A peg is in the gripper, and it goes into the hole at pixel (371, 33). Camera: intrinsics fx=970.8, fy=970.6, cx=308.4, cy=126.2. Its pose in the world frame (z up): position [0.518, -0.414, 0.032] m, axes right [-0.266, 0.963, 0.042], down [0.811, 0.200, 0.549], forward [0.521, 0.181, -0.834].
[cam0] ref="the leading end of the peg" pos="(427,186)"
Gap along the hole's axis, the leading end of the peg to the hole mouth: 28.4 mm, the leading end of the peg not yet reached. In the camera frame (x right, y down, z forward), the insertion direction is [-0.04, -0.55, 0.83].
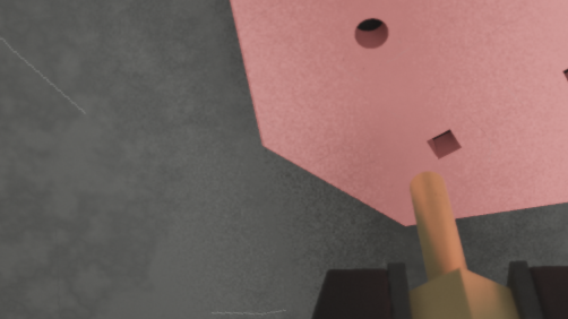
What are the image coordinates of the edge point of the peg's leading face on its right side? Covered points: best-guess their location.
(445,182)

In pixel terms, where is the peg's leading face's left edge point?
(409,190)

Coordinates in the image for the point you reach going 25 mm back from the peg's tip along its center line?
(452,293)

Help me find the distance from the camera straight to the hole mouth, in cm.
16.7 cm

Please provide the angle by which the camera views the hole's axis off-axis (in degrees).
29°

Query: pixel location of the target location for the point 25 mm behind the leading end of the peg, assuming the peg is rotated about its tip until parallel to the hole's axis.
(454,299)

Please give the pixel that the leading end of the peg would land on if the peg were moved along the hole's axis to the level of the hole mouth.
(404,90)

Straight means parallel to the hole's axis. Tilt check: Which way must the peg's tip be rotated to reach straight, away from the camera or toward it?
The tip must be rotated 3° toward the camera.

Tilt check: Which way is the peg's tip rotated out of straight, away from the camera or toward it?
The tip is rotated 3° away from the camera.

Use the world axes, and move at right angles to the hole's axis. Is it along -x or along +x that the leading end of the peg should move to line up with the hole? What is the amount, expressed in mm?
-x, 9.4 mm

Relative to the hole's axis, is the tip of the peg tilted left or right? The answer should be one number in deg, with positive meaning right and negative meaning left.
0

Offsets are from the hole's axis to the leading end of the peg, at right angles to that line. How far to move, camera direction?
12.7 mm toward the camera.

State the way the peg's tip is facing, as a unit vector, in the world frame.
[0.04, 0.03, -1.00]

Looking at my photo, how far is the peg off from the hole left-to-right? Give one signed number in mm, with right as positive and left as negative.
+3.4 mm

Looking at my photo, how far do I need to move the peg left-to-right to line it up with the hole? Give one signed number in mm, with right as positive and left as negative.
-3.4 mm

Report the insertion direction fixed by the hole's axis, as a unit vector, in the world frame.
[0.00, 0.00, -1.00]
